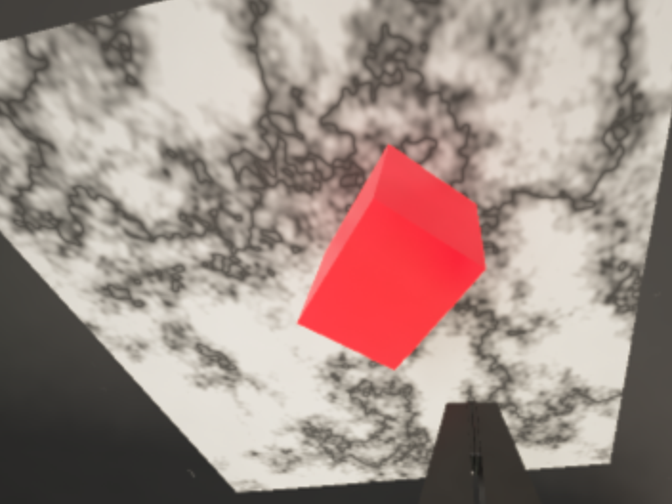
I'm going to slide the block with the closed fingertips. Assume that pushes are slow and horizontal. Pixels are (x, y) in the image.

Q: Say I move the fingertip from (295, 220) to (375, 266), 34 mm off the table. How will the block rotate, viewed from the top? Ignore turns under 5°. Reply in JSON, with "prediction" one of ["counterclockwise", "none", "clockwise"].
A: {"prediction": "none"}
